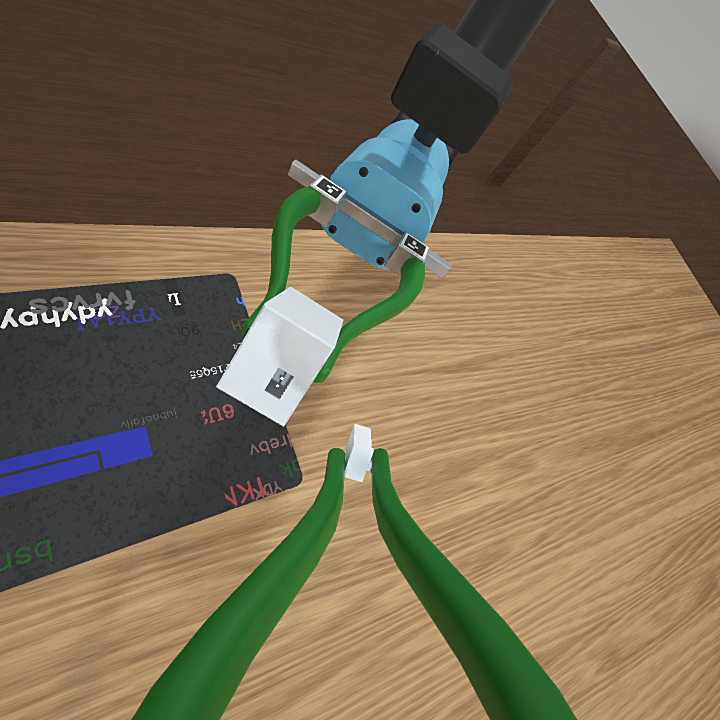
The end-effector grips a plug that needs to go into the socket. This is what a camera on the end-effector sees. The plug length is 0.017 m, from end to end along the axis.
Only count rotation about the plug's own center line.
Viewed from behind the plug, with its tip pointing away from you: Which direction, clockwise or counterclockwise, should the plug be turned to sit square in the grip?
counterclockwise
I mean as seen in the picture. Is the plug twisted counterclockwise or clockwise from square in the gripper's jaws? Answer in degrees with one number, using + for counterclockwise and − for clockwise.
-18
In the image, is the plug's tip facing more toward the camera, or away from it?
away
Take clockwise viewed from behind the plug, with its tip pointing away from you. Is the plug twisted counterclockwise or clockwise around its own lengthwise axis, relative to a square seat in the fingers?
clockwise
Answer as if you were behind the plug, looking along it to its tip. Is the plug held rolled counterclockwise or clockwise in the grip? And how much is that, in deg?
18 degrees clockwise
